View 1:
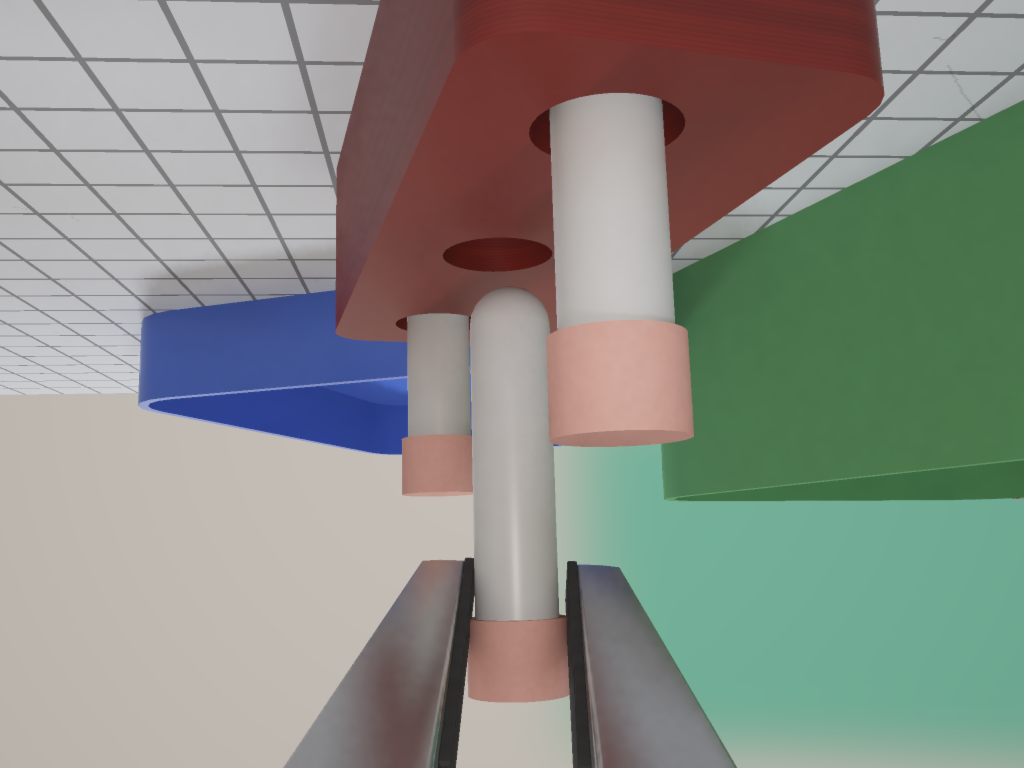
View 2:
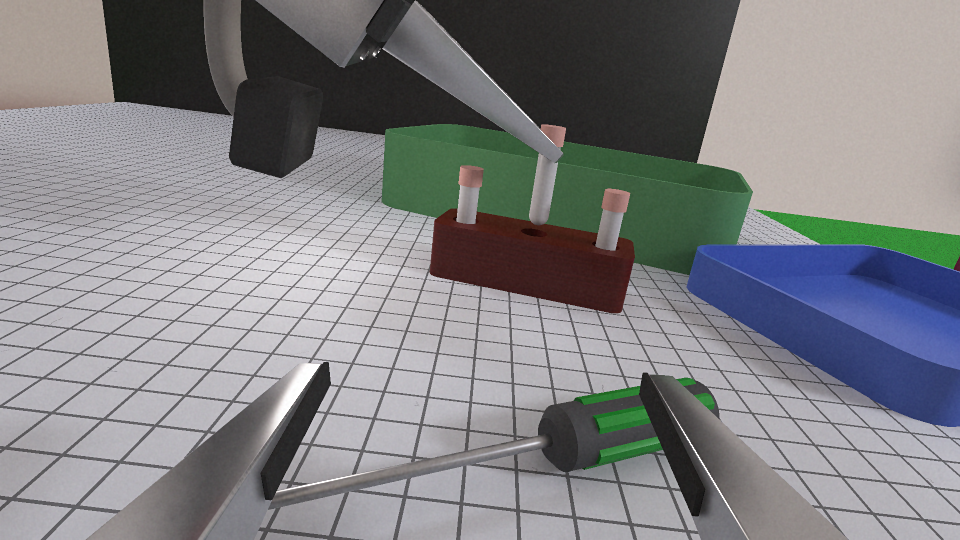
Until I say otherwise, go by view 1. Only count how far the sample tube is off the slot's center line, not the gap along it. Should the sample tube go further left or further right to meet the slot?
left
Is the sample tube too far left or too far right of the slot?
right
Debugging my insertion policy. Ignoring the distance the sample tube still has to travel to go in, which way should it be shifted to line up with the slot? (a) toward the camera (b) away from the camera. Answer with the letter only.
a
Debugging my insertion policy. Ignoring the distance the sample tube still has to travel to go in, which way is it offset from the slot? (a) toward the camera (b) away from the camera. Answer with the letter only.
b
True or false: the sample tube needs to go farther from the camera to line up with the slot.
False
